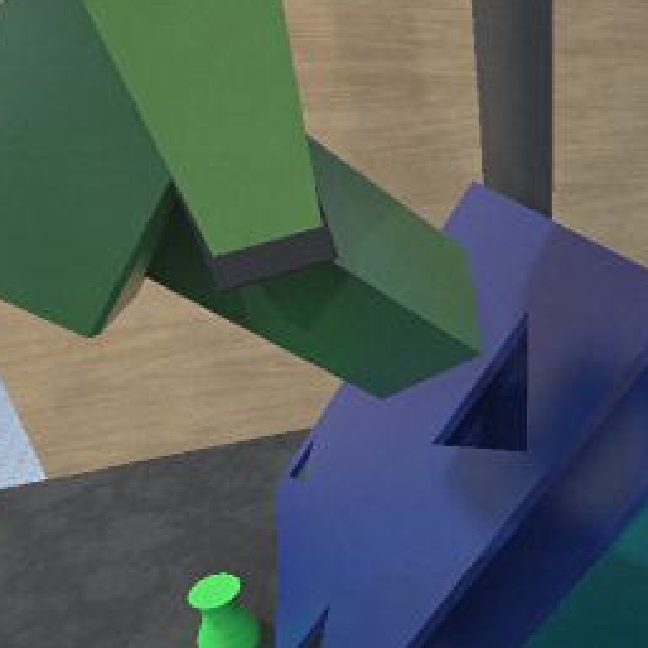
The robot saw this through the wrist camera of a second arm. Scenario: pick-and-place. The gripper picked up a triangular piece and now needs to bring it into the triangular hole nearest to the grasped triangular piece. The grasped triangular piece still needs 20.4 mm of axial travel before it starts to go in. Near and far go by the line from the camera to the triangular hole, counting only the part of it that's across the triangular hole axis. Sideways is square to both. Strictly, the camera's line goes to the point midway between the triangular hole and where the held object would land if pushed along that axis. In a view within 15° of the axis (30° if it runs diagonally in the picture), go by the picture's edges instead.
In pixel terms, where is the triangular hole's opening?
(492, 400)
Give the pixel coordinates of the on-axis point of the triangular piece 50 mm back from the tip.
(219, 197)
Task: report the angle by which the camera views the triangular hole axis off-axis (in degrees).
61.7°
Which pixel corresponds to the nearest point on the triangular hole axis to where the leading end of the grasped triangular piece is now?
(423, 360)
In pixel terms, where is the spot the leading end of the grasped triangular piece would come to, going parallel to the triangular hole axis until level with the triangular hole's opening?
(508, 376)
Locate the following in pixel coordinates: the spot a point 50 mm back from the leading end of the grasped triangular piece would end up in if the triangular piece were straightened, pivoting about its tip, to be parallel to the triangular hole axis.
(219, 197)
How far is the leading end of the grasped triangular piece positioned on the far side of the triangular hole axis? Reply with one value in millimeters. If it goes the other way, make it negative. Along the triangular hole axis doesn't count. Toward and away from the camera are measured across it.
-1.2
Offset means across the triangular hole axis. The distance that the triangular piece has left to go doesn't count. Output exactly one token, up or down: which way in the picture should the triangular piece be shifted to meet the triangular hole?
down
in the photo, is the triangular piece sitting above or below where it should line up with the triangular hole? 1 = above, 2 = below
1
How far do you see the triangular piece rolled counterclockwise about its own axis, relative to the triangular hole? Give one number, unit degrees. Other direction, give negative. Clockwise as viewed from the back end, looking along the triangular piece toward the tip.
12.1
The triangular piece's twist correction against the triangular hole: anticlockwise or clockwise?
The twist correction is clockwise.
